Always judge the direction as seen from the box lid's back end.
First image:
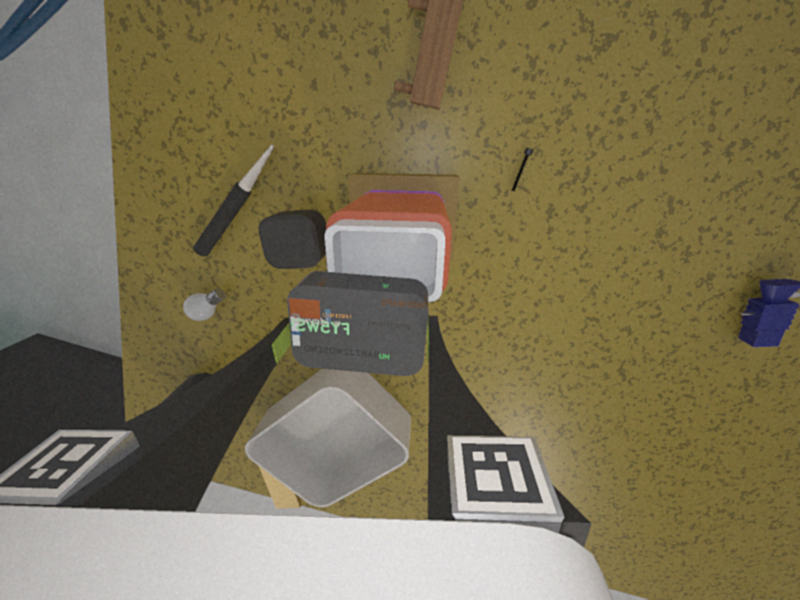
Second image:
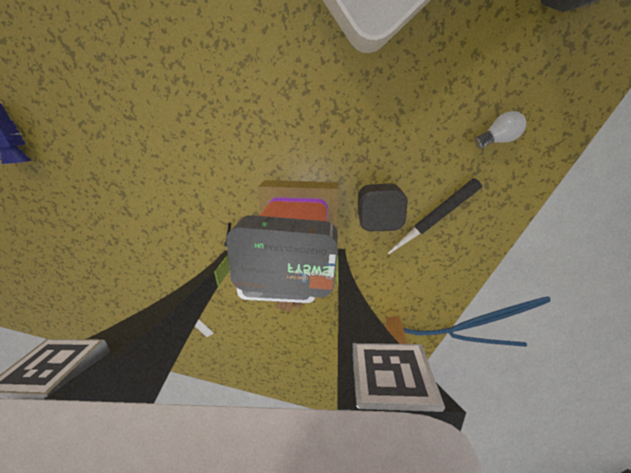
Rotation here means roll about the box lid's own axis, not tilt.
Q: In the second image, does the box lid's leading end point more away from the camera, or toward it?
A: Away
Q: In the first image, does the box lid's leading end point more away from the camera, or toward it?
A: Away
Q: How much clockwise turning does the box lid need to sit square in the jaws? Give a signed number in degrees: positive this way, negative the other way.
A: -6
